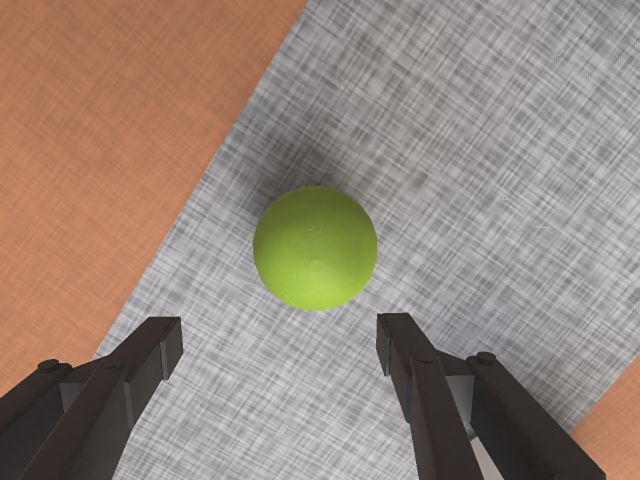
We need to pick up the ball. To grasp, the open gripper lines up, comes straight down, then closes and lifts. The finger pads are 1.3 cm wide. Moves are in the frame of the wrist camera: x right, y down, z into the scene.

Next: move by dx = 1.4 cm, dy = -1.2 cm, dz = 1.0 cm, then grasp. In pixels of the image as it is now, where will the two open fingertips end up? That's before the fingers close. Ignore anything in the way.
(231, 294) and (412, 291)

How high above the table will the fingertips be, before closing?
5.3 cm

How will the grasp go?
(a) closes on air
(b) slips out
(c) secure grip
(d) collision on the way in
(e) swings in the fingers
a

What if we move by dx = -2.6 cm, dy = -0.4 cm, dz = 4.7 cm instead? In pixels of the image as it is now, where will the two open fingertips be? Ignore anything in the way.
(154, 302) and (302, 300)

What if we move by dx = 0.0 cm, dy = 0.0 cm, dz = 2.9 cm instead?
(204, 319) and (367, 316)

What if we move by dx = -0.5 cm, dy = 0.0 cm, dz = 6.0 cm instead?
(211, 306) and (348, 304)

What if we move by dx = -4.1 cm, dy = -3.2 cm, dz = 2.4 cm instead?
(94, 236) and (261, 234)
